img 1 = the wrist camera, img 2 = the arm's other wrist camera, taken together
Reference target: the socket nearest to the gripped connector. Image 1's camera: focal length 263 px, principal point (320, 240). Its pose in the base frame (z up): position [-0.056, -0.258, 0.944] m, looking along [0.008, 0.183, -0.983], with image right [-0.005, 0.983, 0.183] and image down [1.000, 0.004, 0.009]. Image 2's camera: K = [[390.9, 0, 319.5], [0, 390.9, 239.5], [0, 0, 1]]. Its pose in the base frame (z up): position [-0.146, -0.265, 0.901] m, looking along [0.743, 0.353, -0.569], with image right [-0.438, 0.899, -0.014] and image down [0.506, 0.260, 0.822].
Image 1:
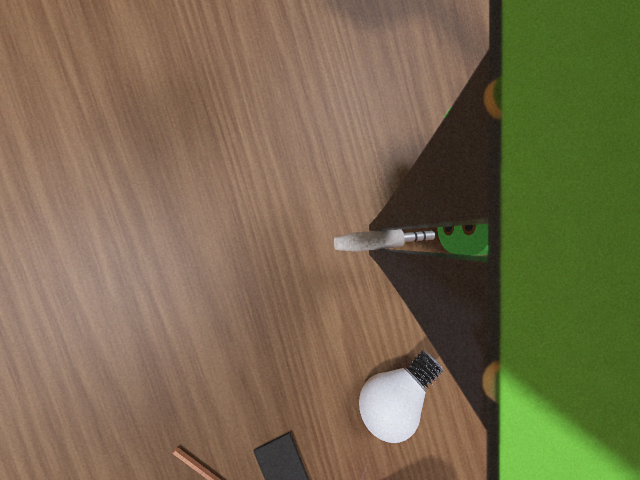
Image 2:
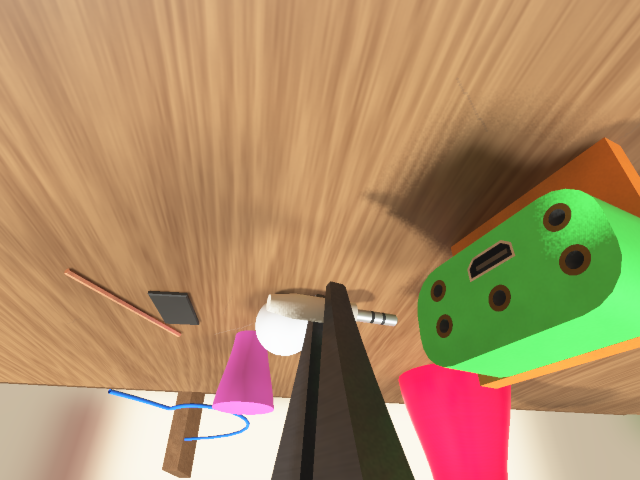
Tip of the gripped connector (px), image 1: (433, 235)
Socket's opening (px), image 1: (468, 226)
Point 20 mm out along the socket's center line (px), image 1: (422, 225)
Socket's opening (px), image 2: (444, 326)
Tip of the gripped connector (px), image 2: (395, 320)
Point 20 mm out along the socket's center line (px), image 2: (389, 313)
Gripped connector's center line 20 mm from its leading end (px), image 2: (333, 311)
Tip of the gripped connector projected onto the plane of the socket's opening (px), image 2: (436, 329)
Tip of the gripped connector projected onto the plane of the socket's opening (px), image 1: (468, 235)
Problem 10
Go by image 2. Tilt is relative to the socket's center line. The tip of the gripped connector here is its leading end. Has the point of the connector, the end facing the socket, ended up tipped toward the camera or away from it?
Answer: Toward the camera
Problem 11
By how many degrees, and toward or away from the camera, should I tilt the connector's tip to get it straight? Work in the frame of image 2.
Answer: 3 degrees, away from the camera.
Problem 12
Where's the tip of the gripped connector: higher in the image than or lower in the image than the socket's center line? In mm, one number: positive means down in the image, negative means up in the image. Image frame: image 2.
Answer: +1.6
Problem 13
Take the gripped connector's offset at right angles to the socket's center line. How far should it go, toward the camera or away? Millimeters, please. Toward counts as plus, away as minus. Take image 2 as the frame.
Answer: +3.3 mm
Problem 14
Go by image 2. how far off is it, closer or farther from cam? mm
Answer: farther, 3.3 mm
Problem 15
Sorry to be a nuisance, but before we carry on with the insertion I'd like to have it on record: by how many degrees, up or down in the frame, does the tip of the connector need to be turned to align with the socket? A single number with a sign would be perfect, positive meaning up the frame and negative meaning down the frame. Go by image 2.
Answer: -4°
